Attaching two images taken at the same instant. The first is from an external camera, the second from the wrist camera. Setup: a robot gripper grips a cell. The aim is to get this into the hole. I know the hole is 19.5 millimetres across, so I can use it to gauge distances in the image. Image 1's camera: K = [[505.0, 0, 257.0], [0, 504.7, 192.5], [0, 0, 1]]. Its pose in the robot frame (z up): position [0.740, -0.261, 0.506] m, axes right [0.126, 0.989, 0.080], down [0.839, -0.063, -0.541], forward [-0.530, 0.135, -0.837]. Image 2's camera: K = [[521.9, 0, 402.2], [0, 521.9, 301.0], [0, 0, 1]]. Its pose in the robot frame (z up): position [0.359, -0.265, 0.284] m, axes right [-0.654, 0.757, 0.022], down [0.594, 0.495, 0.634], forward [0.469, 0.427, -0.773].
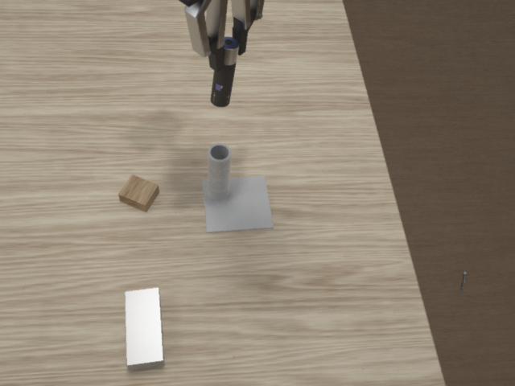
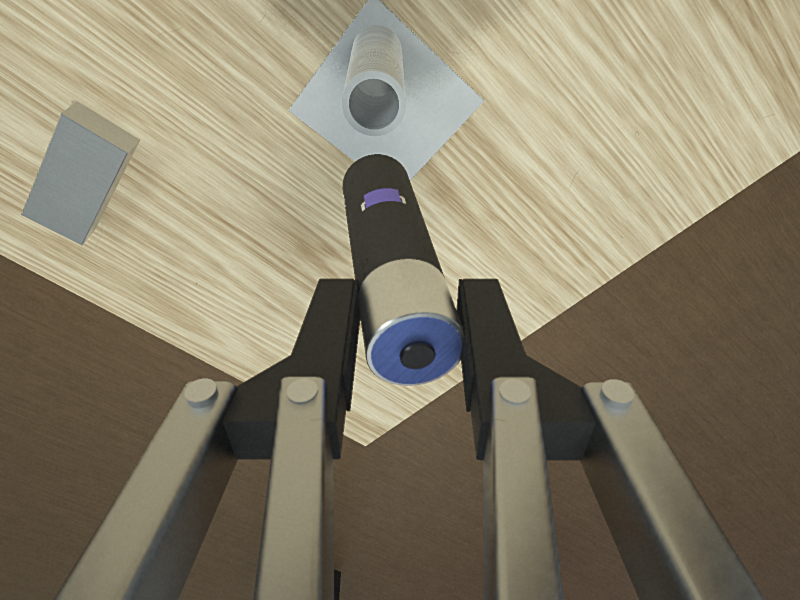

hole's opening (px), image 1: (219, 152)
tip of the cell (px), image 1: (220, 101)
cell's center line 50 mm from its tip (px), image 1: (226, 57)
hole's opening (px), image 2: (374, 104)
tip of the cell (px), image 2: (375, 185)
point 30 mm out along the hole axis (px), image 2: (372, 135)
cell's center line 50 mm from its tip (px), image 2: (404, 300)
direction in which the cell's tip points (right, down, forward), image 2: [-0.15, -0.63, 0.76]
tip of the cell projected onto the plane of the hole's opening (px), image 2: (379, 96)
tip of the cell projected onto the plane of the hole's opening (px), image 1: (218, 149)
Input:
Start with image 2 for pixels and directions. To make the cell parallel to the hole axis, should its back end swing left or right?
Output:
left
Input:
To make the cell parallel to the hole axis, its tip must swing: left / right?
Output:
right
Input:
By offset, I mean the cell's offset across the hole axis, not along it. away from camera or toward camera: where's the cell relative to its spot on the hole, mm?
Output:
toward camera, 3.5 mm
